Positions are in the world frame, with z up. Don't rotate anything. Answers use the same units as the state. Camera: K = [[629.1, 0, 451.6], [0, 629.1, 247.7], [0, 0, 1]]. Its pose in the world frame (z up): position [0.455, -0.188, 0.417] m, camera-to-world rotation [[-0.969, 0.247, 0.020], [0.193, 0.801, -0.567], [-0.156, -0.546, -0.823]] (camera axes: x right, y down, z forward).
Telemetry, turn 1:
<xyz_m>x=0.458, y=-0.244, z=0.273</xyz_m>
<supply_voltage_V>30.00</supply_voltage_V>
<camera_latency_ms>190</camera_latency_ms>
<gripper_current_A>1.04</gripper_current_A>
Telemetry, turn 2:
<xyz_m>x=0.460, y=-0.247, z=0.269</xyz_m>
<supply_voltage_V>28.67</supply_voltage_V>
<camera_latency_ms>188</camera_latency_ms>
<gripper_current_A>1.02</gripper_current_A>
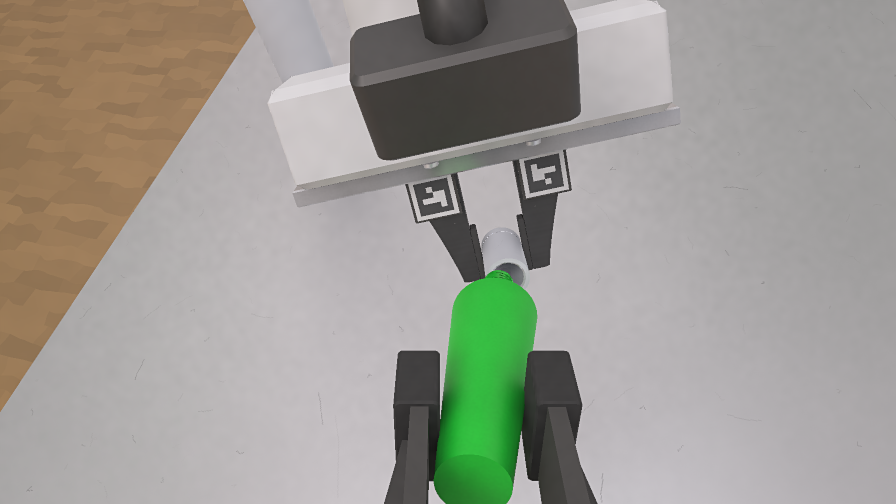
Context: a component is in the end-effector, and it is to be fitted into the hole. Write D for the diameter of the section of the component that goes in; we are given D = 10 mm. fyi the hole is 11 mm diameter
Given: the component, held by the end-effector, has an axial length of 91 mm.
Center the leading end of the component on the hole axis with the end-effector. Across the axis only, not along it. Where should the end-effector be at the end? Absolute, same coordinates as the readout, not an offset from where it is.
x=0.457, y=-0.246, z=0.268
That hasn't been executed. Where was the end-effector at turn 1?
x=0.458, y=-0.244, z=0.273
